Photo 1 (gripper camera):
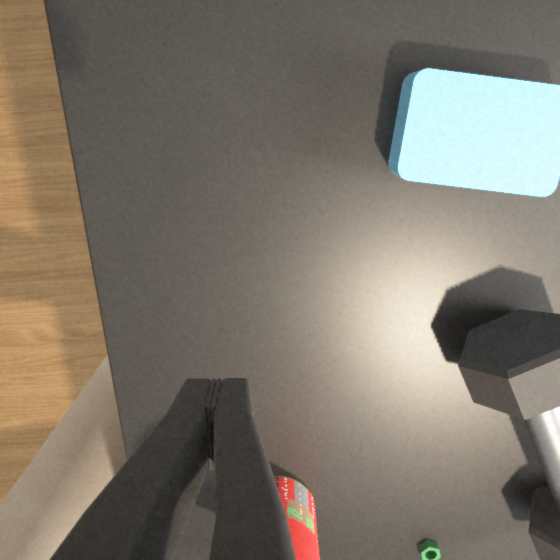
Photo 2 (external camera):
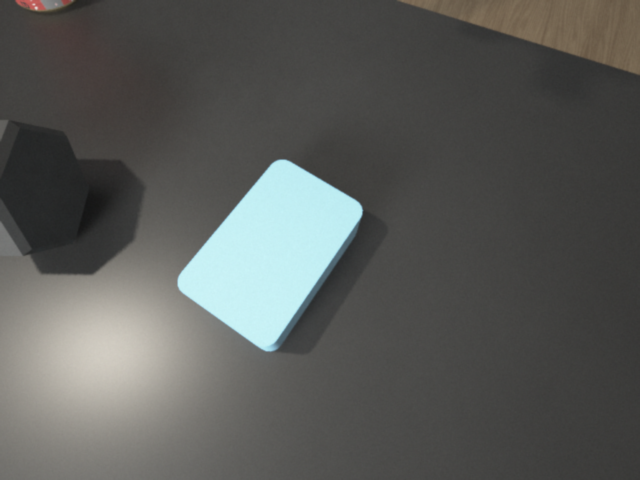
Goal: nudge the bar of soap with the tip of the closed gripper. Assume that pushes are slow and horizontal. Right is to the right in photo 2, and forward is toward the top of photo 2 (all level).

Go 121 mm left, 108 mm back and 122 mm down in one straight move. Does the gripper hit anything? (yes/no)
yes
